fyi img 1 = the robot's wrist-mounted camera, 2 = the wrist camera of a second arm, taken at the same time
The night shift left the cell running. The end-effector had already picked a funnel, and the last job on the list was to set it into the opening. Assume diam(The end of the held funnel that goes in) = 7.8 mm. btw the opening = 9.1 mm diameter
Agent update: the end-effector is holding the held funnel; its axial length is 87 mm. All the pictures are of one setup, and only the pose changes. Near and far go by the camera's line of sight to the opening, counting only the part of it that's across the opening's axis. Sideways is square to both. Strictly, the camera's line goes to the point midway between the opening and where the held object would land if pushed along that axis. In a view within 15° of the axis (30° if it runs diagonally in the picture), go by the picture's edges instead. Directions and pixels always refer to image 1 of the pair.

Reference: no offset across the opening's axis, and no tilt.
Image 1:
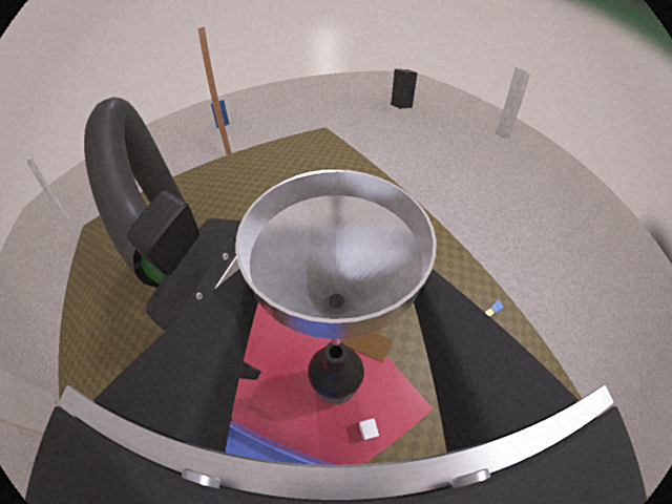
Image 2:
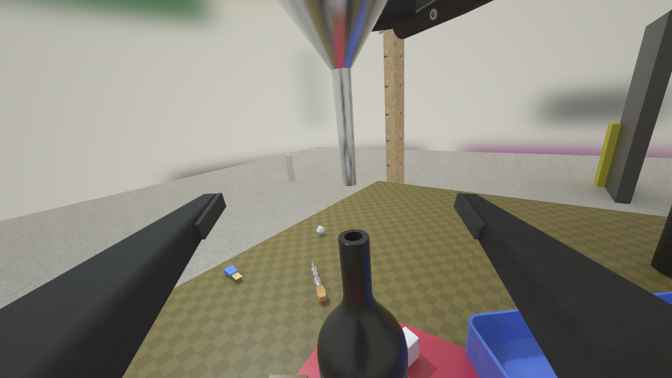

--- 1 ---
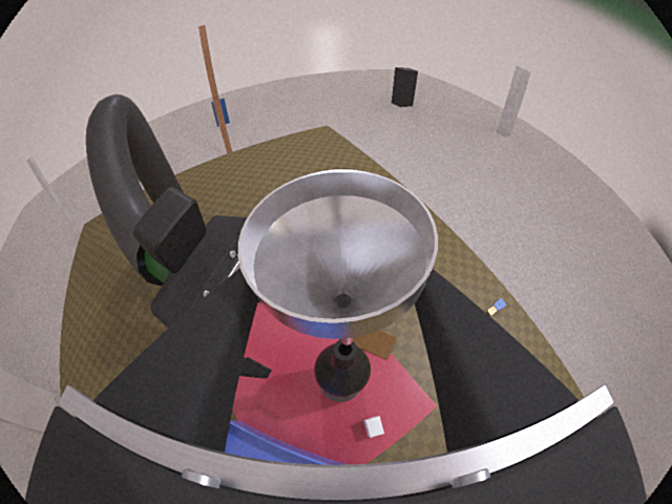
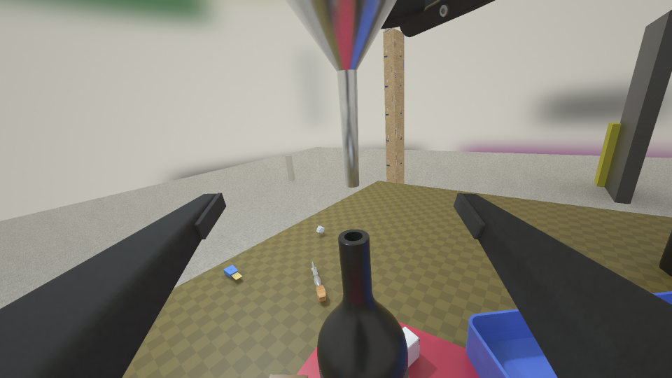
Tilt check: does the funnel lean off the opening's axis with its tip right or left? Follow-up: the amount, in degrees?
Right, 4 degrees

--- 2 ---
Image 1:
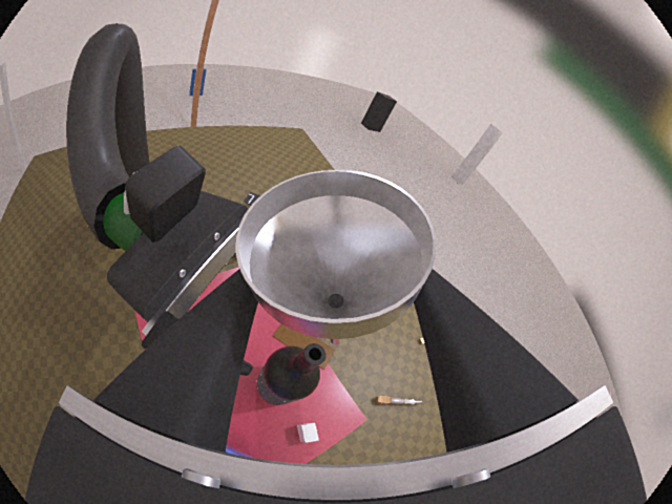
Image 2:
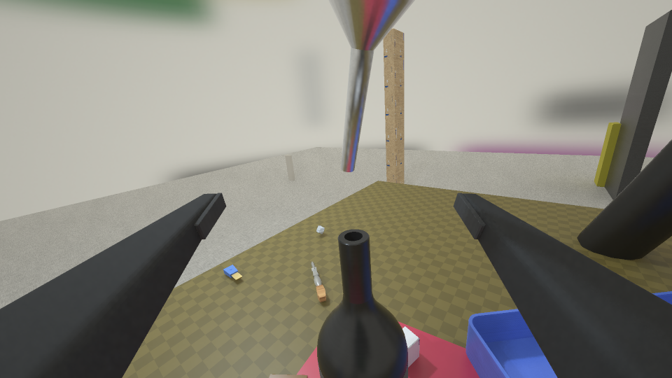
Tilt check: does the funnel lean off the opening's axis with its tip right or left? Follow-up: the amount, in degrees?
Right, 21 degrees

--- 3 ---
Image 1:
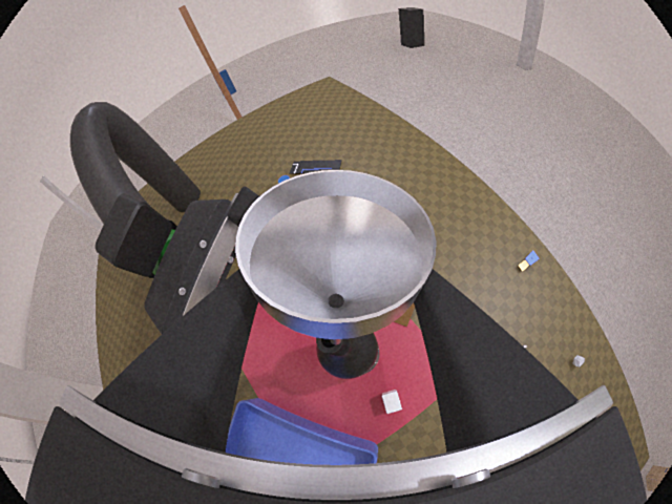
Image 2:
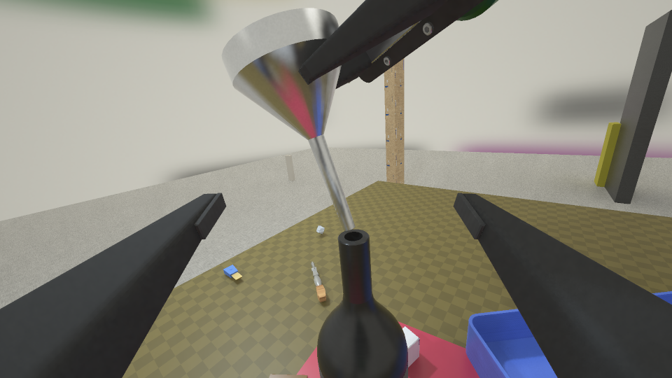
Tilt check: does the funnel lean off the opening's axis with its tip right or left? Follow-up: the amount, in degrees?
Left, 10 degrees

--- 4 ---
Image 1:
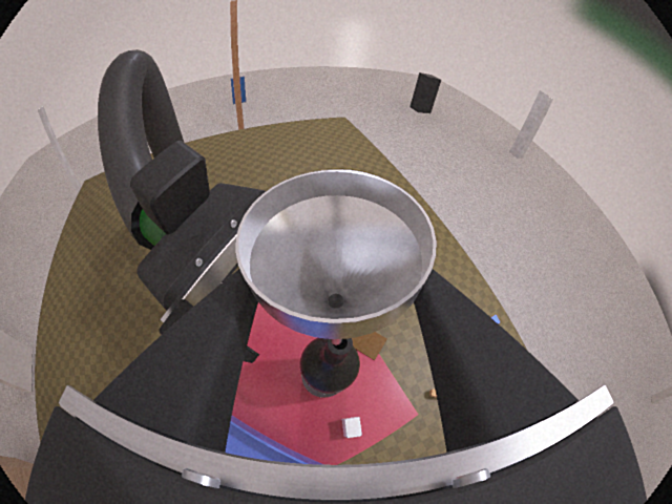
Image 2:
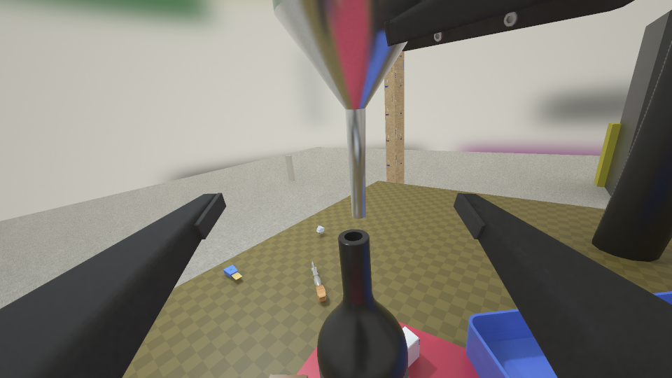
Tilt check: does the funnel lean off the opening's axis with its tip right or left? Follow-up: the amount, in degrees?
Right, 6 degrees

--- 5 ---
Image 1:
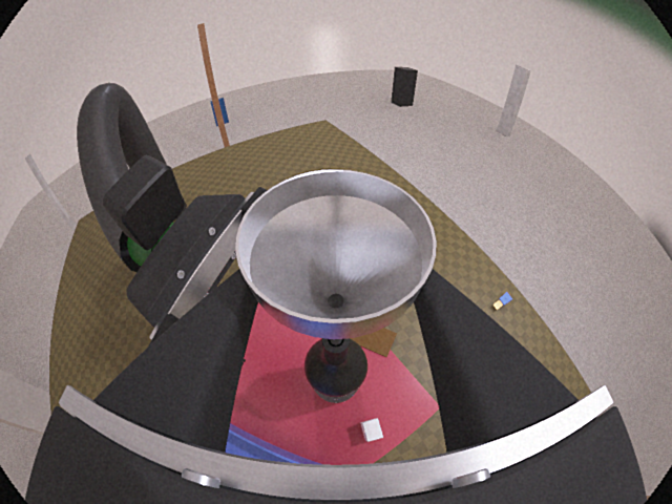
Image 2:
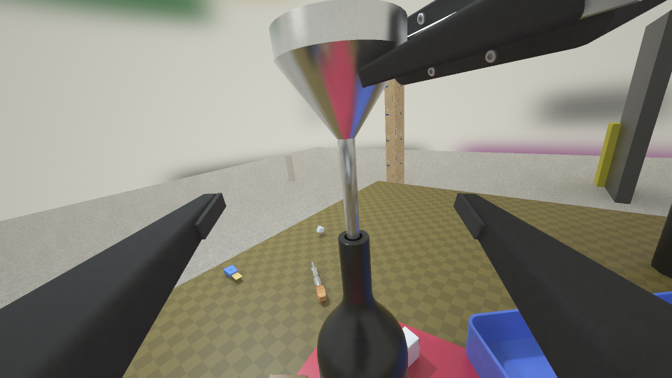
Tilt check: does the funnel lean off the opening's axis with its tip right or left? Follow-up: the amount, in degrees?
0 degrees
